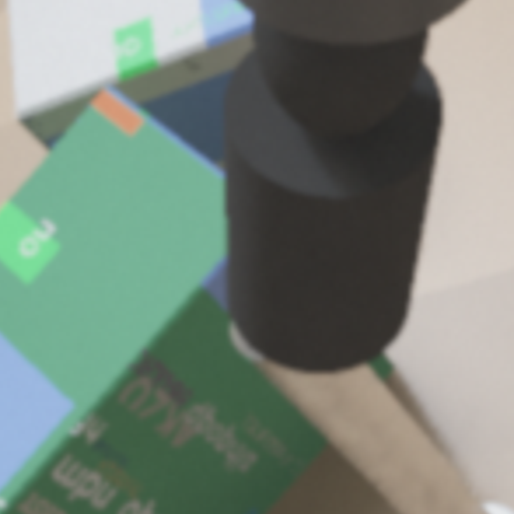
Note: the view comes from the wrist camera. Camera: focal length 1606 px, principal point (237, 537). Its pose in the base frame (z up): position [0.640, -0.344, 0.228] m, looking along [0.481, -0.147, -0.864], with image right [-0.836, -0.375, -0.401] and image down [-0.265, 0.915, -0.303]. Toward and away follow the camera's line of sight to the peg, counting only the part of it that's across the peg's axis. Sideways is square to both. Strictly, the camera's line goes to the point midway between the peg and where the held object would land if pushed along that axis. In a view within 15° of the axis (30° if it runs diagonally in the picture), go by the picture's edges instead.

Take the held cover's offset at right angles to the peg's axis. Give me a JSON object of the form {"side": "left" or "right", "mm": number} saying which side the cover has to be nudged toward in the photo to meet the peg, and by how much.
{"side": "left", "mm": 4.2}
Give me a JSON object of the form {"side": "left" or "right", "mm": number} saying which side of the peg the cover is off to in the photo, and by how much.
{"side": "right", "mm": 4.2}
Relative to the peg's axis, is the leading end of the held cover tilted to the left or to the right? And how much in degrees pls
left, 22°
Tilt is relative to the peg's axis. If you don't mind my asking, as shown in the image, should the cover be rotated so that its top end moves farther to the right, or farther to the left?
Its top end should move 22° farther to the left.
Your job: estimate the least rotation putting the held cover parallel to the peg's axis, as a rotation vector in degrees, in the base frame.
[-15, 19, 0]
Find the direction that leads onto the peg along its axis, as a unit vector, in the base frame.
[0.00, 0.00, -1.00]
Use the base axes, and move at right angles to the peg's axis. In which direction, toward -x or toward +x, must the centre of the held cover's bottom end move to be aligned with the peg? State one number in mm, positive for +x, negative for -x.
8.4
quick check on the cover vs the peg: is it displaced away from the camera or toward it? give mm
toward the camera, 7.2 mm
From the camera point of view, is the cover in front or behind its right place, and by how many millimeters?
In front, 7.2 mm
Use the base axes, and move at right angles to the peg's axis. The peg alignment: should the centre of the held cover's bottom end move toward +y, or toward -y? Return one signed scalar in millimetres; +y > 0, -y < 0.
-0.1
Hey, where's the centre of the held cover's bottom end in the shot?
(318, 296)
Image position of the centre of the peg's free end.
(262, 310)
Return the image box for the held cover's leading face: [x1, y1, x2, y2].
[226, 220, 410, 376]
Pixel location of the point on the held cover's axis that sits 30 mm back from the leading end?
(340, 31)
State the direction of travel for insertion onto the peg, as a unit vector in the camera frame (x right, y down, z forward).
[0.40, 0.30, 0.86]
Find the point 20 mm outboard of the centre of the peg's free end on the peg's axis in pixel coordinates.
(159, 197)
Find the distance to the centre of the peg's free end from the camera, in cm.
14.0 cm
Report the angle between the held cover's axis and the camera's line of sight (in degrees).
33°
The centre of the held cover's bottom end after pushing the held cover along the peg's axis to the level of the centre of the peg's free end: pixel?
(346, 331)
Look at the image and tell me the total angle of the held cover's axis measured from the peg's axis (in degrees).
24°
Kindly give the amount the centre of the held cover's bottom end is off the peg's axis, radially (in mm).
8.4 mm
